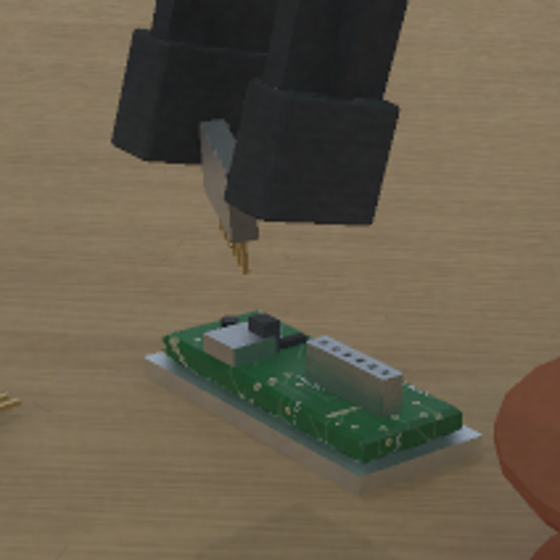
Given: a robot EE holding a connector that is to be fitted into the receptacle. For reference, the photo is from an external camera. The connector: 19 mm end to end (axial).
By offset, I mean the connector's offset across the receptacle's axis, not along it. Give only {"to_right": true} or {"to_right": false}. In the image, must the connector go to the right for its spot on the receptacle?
{"to_right": true}
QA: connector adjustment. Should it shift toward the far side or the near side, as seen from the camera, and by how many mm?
Far side, 16 mm
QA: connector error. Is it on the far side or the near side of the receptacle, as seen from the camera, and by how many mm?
Near side, 16 mm
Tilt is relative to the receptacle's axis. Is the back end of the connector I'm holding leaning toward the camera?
Yes.
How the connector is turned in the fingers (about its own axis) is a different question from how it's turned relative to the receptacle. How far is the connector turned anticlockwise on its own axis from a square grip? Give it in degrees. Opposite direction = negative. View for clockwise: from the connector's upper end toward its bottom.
-24
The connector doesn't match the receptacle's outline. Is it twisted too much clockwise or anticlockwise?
clockwise
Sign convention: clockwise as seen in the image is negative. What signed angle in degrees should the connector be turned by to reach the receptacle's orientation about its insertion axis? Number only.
24
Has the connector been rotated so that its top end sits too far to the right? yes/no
no
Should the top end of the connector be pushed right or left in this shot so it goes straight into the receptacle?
Right.
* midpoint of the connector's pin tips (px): (233, 250)
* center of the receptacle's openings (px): (353, 357)
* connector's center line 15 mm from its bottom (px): (227, 168)
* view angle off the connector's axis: 64 degrees
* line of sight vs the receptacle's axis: 67 degrees
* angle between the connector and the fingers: 20 degrees
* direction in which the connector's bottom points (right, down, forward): [0.03, 0.87, 0.48]
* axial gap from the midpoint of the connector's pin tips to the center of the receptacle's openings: 2.6 cm
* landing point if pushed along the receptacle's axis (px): (233, 391)
